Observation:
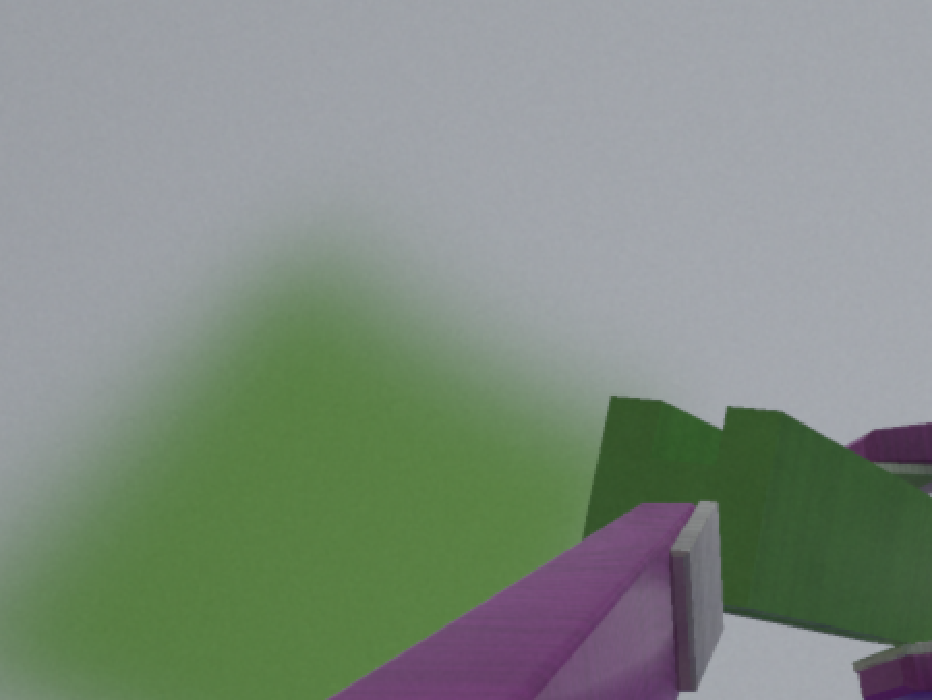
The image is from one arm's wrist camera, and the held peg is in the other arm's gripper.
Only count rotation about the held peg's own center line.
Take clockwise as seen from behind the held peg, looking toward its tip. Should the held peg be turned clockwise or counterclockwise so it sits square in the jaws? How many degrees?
20° clockwise
